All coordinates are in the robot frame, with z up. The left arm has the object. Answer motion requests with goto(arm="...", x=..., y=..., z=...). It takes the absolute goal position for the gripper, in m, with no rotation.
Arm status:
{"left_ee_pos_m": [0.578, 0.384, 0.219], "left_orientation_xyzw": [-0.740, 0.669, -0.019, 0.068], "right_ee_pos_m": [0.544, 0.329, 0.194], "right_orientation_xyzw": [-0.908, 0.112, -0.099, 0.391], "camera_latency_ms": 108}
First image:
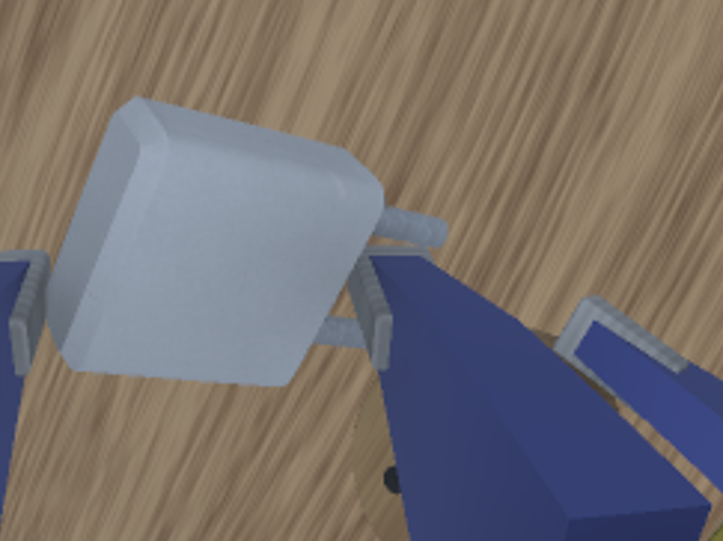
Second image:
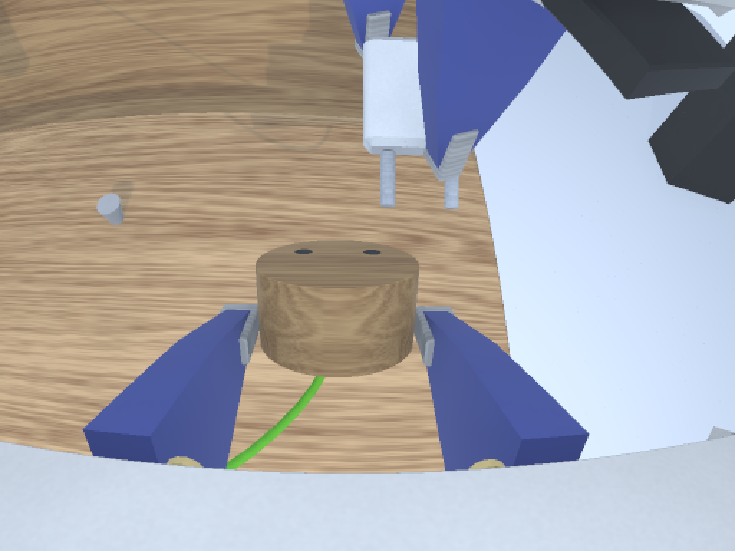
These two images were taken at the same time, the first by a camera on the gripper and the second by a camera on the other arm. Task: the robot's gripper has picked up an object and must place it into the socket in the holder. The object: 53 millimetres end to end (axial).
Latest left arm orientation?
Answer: [-0.740, 0.669, -0.019, 0.068]
